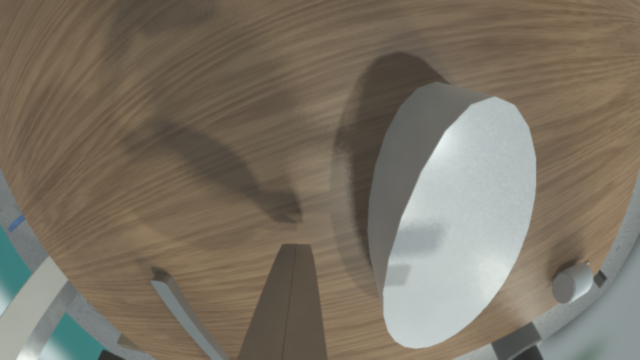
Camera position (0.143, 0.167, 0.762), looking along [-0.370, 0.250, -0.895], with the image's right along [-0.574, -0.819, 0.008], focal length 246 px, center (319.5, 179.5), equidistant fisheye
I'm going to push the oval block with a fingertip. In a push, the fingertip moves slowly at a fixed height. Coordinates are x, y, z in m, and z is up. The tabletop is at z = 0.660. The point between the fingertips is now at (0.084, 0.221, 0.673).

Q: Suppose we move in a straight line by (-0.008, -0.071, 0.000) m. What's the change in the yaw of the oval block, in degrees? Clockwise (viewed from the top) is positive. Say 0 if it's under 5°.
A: 30
